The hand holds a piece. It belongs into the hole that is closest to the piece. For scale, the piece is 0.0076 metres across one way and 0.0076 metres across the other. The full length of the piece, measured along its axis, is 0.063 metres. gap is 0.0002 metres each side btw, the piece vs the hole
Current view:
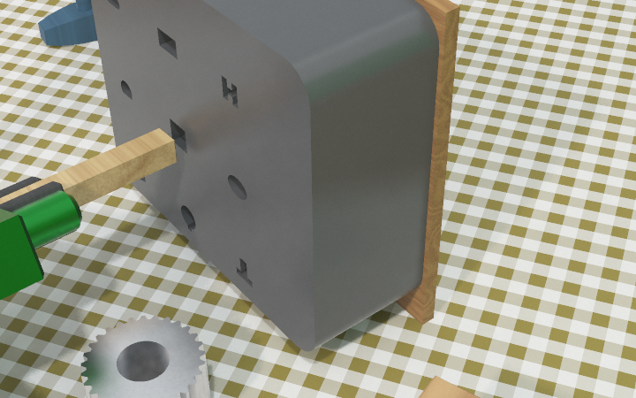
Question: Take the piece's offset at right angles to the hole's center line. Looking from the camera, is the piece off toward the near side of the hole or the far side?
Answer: Far side
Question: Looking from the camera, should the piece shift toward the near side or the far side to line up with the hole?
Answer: Near side
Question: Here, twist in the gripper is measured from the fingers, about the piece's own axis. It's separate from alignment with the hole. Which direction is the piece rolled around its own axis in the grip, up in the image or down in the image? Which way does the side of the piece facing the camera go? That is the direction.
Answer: Down
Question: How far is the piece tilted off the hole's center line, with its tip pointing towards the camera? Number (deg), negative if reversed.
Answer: -2
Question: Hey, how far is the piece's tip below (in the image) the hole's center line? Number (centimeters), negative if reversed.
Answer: 0.1
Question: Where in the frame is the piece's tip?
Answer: (168, 144)
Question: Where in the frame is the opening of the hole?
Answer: (178, 136)
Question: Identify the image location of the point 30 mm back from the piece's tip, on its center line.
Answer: (75, 186)
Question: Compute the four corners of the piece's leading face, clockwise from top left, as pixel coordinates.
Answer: (160, 127), (175, 139), (177, 161), (162, 149)
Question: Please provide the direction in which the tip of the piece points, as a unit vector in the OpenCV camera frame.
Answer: [0.80, -0.40, 0.46]
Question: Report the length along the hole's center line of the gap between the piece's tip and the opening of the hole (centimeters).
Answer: 0.3 cm
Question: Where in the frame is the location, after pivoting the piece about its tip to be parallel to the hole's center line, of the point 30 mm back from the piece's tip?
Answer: (74, 187)
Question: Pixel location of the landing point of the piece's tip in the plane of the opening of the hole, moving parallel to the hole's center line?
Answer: (177, 140)
